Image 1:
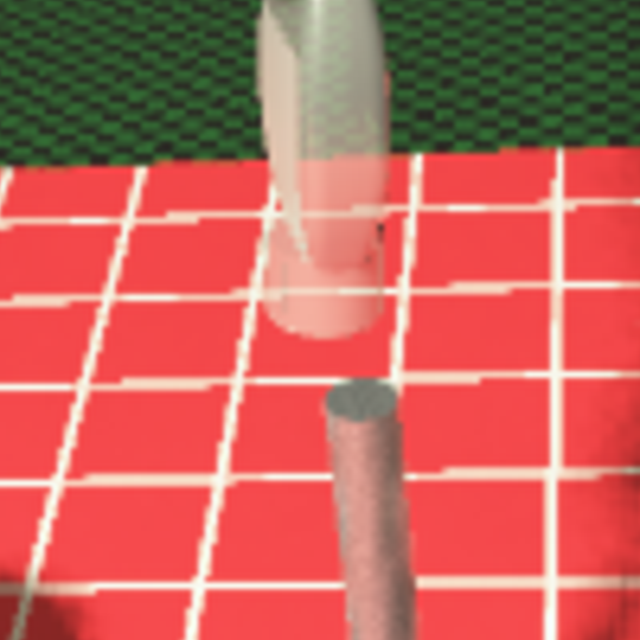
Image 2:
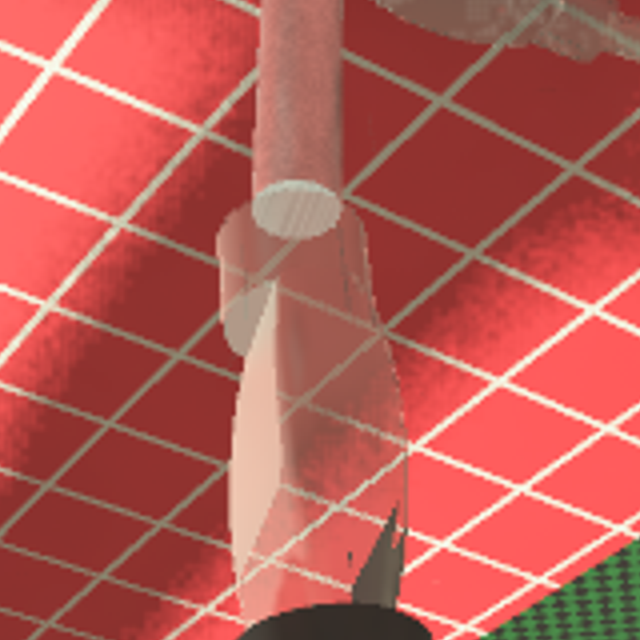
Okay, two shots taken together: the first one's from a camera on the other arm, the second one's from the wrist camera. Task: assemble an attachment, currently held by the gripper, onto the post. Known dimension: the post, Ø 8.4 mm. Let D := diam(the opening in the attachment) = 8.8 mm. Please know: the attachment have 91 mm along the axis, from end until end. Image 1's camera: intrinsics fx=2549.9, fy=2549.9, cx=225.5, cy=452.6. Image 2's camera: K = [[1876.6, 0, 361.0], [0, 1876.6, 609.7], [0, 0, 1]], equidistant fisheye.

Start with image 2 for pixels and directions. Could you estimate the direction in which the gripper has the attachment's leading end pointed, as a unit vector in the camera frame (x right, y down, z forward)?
[-0.09, -0.87, 0.48]
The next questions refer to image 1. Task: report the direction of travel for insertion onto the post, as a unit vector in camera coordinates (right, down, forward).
[0.11, 0.80, 0.60]
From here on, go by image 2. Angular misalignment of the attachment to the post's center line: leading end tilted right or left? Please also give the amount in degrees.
Left, 5°
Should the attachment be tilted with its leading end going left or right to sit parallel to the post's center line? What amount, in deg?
Right, 5°
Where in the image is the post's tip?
(296, 210)
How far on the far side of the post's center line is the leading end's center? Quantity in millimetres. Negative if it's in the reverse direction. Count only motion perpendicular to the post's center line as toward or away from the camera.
-6
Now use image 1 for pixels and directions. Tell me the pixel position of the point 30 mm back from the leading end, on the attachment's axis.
(323, 61)
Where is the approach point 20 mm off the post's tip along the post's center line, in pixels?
(346, 246)
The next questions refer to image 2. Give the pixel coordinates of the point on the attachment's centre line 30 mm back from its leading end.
(318, 528)
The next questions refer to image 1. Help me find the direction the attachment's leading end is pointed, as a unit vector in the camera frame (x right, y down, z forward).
[0.03, 0.82, 0.57]
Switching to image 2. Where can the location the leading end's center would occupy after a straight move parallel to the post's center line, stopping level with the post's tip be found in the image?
(293, 164)
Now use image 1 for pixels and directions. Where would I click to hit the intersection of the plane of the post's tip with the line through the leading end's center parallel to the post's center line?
(332, 372)
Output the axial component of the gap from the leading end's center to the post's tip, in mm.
9 mm
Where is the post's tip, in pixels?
(361, 398)
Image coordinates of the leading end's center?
(325, 308)
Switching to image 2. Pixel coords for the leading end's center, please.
(291, 236)
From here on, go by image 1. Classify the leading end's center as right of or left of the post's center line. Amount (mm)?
Left, 3 mm
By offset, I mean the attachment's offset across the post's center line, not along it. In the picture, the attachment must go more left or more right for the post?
More right
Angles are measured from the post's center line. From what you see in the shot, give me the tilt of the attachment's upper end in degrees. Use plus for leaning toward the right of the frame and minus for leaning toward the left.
5°
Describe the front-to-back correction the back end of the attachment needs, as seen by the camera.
Leaning toward the camera
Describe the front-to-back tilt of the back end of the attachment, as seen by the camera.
Leaning away from the camera
